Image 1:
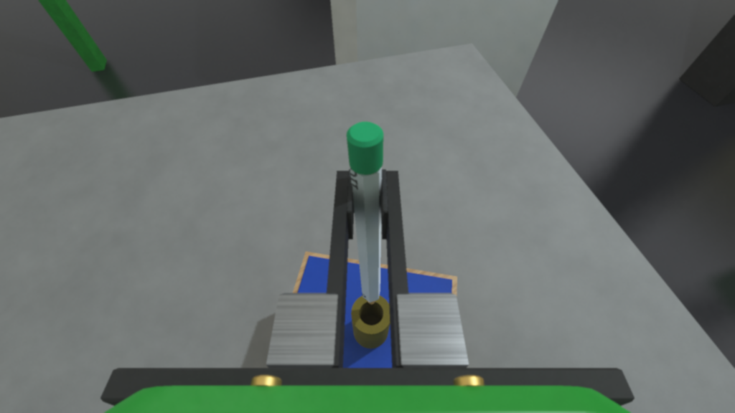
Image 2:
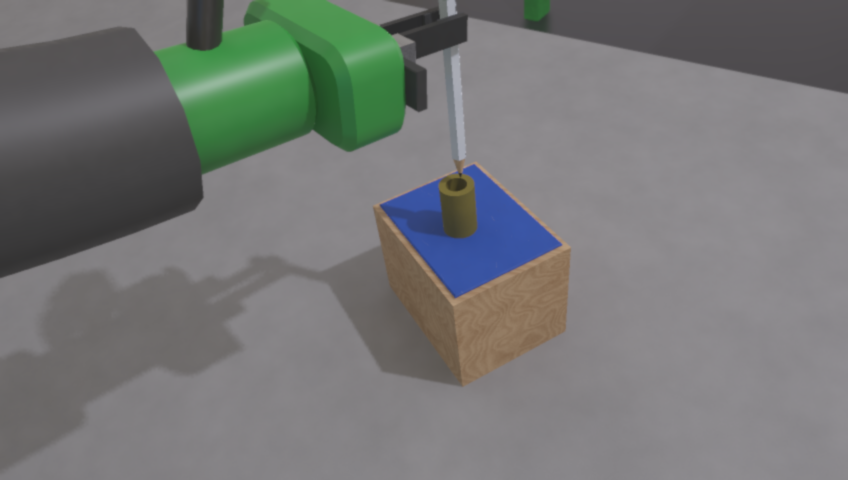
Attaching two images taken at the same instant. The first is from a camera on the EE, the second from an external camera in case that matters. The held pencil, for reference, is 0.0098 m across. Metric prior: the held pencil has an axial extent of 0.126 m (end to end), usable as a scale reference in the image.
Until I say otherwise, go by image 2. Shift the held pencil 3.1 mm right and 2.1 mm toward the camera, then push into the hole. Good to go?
Not yet. That move goes the wrong way. Swing the held pencil's top 2° toward the camera, pivoting on its bottom. Shift the held pencil 3.1 mm left and 2.1 mm toward the camera. Then push it straight in.
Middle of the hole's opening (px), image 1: (371, 313)
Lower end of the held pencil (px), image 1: (371, 304)
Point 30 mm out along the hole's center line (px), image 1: (371, 294)
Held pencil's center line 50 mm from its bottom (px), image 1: (370, 263)
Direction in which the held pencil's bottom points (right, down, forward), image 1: [0.02, 0.59, 0.81]
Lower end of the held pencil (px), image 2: (460, 176)
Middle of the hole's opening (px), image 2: (456, 184)
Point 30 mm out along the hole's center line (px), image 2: (452, 145)
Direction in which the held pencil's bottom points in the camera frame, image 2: [0.10, 0.75, 0.65]
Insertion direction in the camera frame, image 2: [0.11, 0.72, 0.68]
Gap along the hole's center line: 4.0 mm
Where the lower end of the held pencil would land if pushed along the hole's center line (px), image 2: (461, 181)
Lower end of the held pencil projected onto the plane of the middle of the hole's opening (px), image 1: (371, 306)
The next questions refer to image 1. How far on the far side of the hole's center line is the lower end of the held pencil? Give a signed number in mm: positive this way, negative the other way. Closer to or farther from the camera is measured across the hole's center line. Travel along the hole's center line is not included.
3.7
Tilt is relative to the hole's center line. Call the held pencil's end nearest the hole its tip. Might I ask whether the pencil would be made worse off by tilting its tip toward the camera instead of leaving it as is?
Yes
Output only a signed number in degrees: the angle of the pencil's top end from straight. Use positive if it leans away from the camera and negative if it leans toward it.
2
